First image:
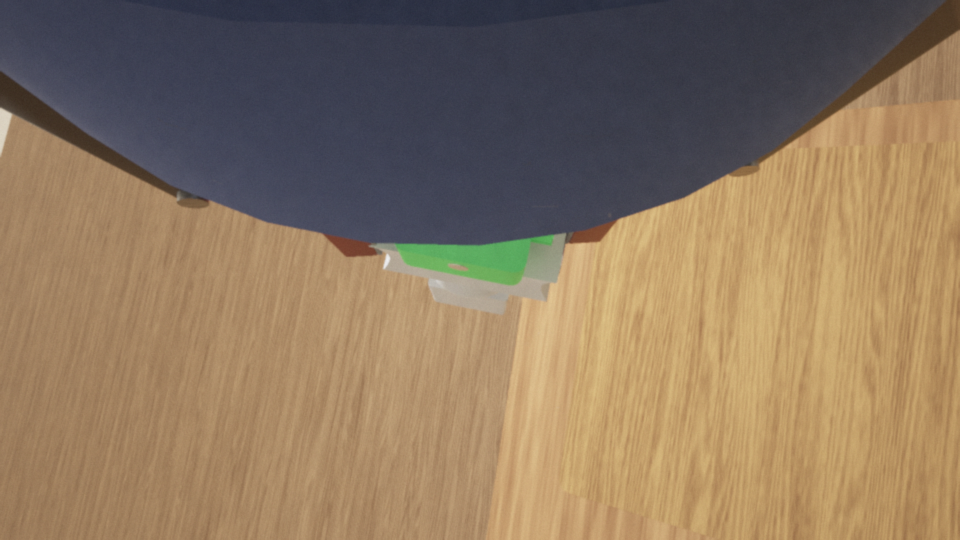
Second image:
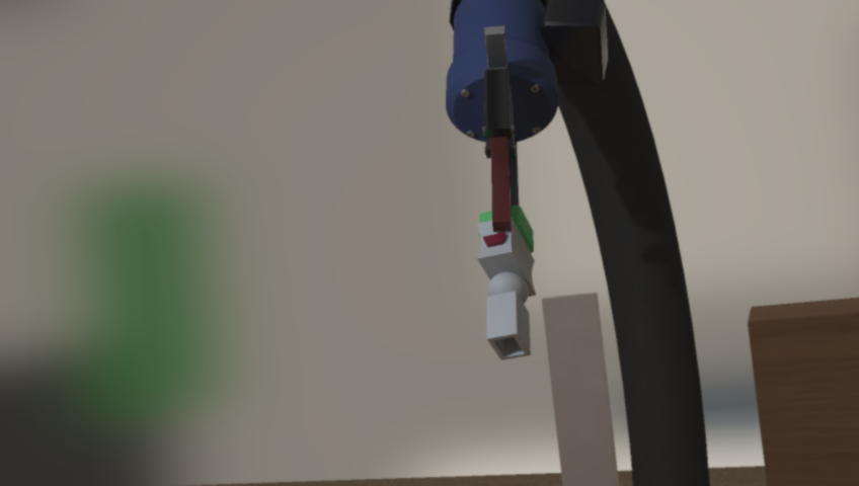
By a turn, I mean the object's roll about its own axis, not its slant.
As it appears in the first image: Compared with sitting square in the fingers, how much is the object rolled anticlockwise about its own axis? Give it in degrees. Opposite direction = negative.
-15.0
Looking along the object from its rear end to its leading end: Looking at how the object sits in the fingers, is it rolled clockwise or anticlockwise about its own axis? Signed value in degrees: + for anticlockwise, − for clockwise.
-15.0
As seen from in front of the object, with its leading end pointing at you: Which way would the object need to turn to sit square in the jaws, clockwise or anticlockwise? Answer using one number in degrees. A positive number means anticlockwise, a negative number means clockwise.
-15.0
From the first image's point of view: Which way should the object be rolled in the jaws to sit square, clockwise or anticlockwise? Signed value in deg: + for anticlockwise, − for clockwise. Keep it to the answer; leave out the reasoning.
15.0
